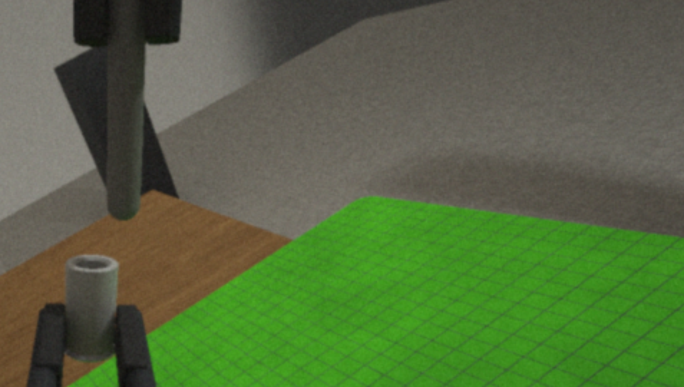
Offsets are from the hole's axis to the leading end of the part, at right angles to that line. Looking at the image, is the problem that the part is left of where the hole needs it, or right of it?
It's right of it.

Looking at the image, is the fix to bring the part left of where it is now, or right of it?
The fix is to bring it left.

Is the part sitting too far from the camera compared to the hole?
Yes

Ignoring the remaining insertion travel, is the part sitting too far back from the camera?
Yes.

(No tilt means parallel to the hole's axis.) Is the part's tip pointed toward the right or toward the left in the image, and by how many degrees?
Toward the right, 2°

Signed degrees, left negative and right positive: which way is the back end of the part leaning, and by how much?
-2°

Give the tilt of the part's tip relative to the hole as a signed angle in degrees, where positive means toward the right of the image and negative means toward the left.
+2°
